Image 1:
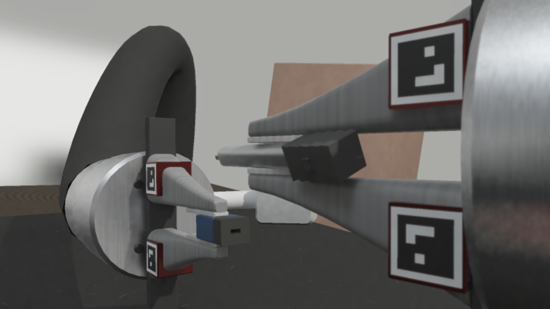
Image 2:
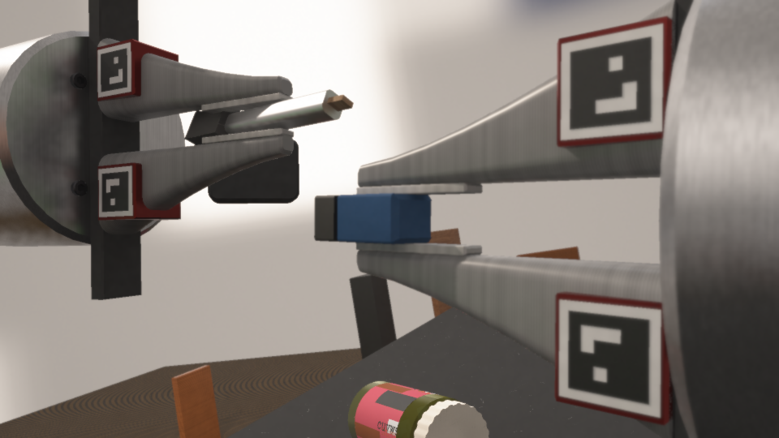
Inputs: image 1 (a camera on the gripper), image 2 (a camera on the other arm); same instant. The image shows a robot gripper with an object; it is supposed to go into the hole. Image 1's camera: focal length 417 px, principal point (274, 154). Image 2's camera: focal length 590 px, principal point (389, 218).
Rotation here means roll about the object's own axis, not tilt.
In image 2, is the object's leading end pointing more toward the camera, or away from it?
Toward
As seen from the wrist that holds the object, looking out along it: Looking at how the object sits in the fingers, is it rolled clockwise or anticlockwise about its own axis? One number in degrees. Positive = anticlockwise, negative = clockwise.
+23
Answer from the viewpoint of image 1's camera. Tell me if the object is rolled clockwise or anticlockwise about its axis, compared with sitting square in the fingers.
Anticlockwise
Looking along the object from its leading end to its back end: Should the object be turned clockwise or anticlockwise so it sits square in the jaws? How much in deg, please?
23° anticlockwise
